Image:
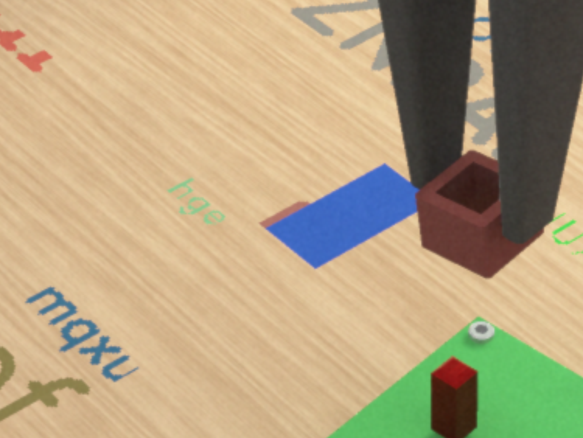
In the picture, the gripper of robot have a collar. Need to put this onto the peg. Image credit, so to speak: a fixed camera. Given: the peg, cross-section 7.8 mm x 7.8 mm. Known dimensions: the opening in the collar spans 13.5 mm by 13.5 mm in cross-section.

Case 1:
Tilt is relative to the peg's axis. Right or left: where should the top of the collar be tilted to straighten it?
right
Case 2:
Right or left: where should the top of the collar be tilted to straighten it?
right
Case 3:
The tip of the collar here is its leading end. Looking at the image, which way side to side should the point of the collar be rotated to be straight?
Left
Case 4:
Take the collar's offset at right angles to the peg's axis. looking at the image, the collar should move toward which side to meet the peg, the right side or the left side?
the left side
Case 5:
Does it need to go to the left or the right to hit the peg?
left
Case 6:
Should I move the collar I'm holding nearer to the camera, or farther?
I should move it nearer.
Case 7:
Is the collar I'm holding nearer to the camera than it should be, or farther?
It's farther than it should be.
